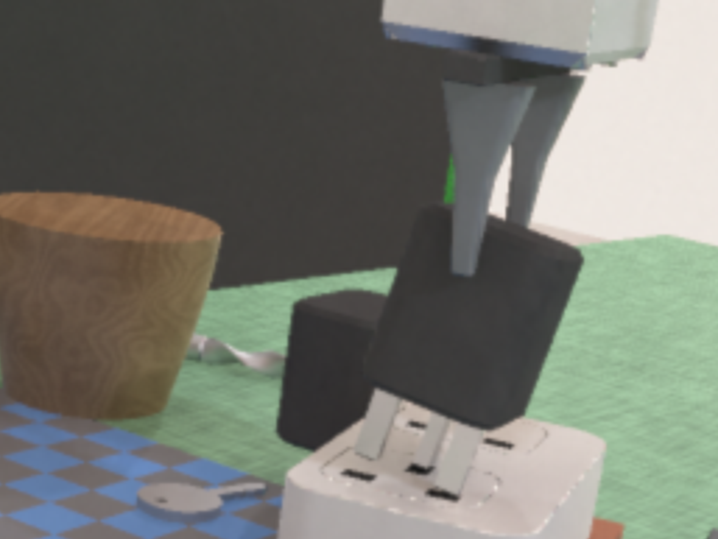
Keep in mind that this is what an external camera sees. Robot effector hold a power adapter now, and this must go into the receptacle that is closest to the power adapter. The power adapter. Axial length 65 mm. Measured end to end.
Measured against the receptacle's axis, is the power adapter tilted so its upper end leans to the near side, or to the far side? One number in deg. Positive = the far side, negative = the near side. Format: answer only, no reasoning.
5
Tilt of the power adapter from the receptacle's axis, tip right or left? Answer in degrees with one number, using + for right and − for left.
-11
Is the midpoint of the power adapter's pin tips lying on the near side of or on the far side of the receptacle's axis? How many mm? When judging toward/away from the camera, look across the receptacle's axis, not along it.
Can't tell exactly from this view: somewhere between 1.0 mm to the near side and 10.0 mm to the far side. I'd look again from closer, or from another side.
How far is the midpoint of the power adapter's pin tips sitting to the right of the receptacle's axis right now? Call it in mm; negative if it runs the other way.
0.8
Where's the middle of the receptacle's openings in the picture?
(411, 475)
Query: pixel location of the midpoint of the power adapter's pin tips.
(415, 468)
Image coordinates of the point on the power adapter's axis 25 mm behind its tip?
(450, 376)
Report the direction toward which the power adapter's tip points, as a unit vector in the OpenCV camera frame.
[-0.33, 0.92, 0.19]
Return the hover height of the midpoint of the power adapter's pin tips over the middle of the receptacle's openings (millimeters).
1.8
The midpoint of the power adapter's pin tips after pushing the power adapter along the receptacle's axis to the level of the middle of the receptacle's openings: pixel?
(414, 475)
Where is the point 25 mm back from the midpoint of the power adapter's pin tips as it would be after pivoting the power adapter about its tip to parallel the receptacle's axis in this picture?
(431, 373)
